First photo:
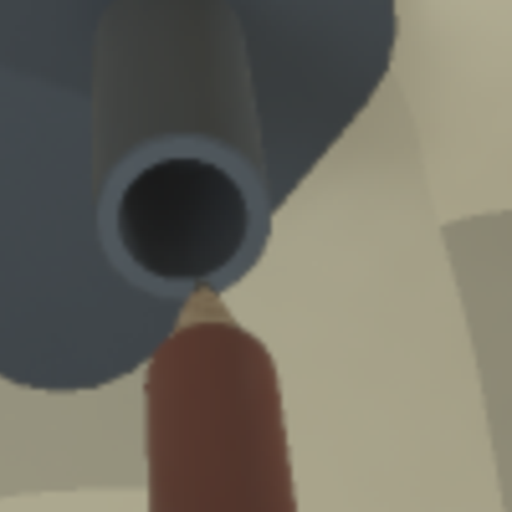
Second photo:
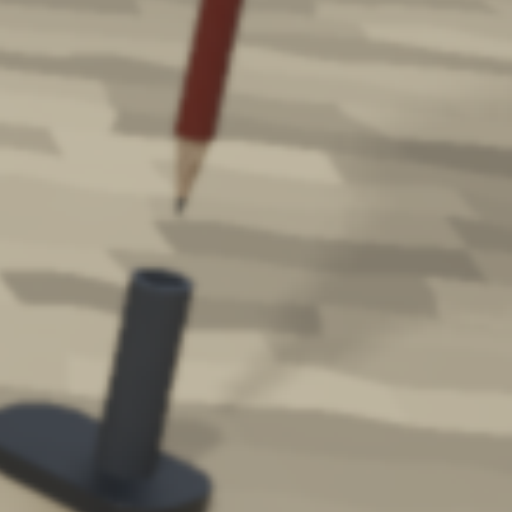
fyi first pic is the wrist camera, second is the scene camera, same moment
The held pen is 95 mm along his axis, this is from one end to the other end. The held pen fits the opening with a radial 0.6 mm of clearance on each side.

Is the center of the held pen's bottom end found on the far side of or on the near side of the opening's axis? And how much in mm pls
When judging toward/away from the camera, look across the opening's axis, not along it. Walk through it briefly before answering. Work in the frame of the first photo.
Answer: The first photo: leading end at (202, 283), opening at (182, 219)
The second photo: leading end at (177, 216), opening at (162, 278)
Let g be the gap along the axis, d the offset away from the first photo's camera, and s the offset to the right in the first photo
s ≈ 1.0 mm
In the first photo it looks 4.7 mm out along the axis: 0.35 g + 0.94 d - 0.01 s = 4.7
In the second photo it looks 13.4 mm out along the axis: 0.94 g - 0.05 d - 0.33 s = 13.4
Solving: g = 14.6 mm, d = -0.4 mm
=> near side, 0.4 mm
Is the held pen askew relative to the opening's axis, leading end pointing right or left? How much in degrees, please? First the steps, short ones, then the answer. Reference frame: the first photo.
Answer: Leading end at (202, 283)
30 mm back along its center line: (218, 461)
If it were straight, that would be at (218, 461)
The difference has a component of 0.0 px right
At about 16.08 px/mm, that's 0.0 / 16.08 = 0.0 mm
Its tail end leans asin(0.0 / 30) = 0° that way
=> 0°
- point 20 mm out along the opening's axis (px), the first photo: (190, 318)
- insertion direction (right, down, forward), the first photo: [-0.03, -0.29, 0.96]
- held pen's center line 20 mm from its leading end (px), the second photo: (196, 126)
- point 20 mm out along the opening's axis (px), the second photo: (180, 190)
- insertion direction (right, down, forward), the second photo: [-0.11, 0.91, 0.39]
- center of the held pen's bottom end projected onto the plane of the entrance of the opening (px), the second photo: (164, 280)
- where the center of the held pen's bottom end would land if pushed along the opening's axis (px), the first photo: (195, 213)
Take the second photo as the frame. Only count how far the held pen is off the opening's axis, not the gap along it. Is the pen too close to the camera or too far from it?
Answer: Too close
